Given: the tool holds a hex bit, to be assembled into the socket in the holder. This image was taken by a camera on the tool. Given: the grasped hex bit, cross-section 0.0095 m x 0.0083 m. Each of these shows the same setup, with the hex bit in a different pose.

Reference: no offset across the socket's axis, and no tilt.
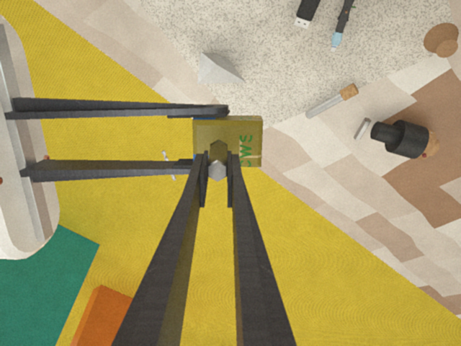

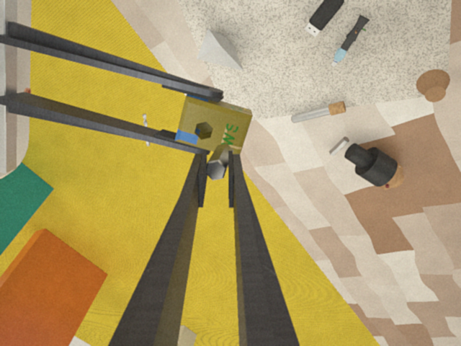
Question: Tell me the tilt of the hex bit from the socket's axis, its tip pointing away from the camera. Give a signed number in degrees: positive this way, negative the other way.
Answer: 4
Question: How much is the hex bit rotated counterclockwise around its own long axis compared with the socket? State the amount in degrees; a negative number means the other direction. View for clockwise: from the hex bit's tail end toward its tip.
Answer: 1
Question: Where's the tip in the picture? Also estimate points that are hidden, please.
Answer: [224, 151]
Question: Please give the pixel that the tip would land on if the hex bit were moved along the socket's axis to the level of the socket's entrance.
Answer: [224, 145]

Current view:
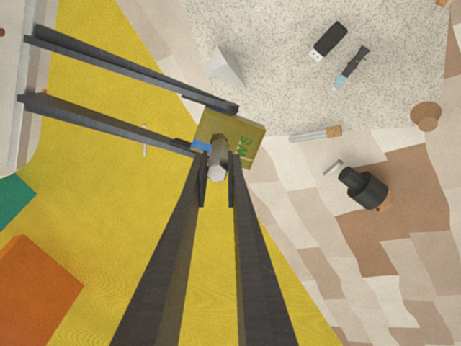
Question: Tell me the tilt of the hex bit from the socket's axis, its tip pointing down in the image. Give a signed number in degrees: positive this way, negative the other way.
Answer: -6
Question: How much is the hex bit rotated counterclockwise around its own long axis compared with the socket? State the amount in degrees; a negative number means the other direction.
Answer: 6
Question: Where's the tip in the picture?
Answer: [220, 146]
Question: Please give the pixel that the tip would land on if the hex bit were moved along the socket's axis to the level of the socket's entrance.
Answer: [220, 139]

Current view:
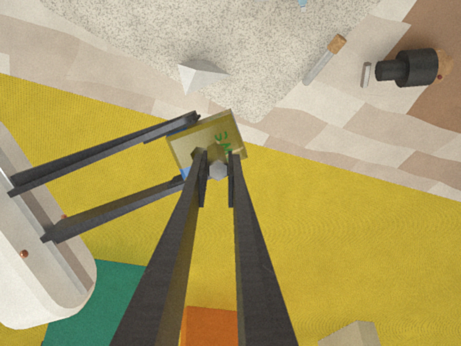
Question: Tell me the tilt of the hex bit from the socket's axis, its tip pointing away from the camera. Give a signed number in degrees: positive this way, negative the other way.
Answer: 2
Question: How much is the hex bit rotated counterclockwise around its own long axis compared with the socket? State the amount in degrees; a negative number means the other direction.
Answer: -21
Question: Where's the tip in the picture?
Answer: [215, 151]
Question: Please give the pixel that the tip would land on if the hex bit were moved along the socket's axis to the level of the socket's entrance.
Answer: [215, 150]

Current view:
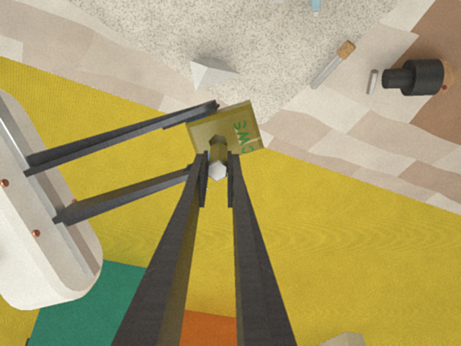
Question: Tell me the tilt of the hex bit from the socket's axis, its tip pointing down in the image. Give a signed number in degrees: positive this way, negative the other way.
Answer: 0
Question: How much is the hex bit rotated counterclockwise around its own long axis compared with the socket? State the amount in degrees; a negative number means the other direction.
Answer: -22
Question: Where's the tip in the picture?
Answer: [218, 150]
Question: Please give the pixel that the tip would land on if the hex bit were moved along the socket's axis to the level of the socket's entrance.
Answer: [219, 147]

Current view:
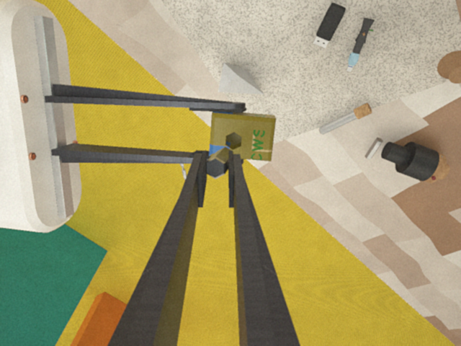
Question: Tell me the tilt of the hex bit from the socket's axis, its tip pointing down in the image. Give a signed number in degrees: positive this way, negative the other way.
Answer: 4
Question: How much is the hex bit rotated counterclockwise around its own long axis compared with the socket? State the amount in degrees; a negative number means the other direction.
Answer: 4
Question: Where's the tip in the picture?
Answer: [225, 155]
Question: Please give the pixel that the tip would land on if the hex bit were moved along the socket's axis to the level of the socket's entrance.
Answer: [227, 147]

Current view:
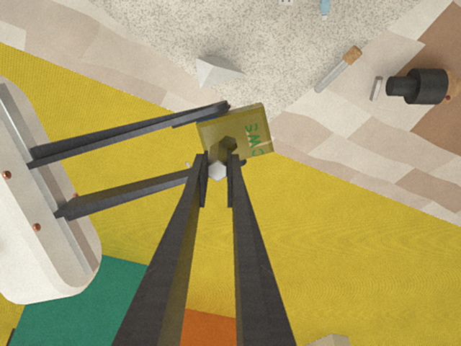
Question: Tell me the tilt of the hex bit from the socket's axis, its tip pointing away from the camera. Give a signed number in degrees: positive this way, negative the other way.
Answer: 0
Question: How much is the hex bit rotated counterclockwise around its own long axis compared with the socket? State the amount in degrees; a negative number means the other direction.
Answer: -15
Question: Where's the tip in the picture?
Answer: [218, 150]
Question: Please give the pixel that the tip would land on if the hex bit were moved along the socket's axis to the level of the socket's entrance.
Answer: [218, 148]

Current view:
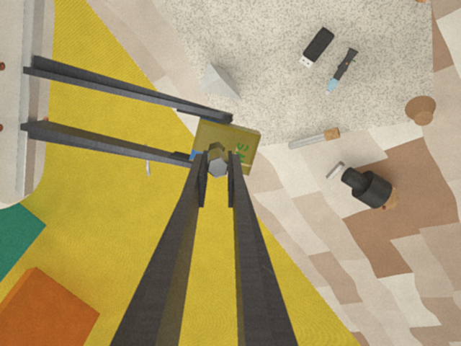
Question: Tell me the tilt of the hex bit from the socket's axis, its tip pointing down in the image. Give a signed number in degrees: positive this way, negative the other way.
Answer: 6
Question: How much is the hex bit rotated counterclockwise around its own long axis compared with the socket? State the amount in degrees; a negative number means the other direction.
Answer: 4
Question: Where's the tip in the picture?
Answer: [216, 156]
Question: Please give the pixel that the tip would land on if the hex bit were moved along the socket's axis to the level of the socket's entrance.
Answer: [217, 147]
